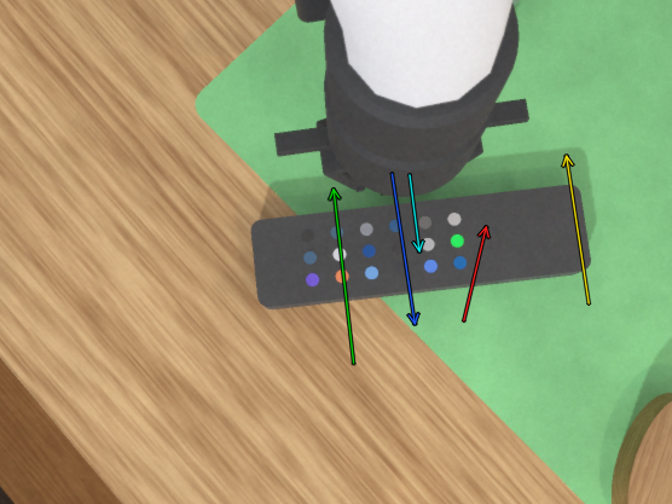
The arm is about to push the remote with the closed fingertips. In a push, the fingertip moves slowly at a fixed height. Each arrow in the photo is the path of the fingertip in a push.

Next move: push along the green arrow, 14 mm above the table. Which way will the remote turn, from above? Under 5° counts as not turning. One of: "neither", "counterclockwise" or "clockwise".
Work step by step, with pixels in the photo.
The push goes from [353, 363] to [333, 189].
In the photo, it goes mostly up.
The center of mass is at [419, 247].
The push's line passes left of the center of mass.
Pushing up, left of the center of mass, turns it clockwise.
Answer: clockwise
